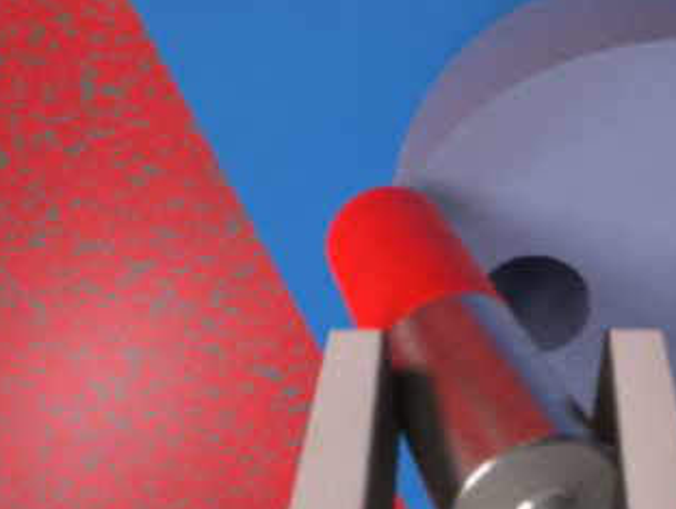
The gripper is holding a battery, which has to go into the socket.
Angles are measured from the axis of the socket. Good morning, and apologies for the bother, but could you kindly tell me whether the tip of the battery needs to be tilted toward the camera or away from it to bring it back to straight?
Toward
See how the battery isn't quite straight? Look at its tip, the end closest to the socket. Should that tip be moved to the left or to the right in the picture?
Right
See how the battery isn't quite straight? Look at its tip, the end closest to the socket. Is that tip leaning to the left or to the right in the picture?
Left
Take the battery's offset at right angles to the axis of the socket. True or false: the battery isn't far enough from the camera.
True
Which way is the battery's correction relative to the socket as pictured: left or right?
Right
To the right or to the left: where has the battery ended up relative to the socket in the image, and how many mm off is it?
To the left, 27.3 mm
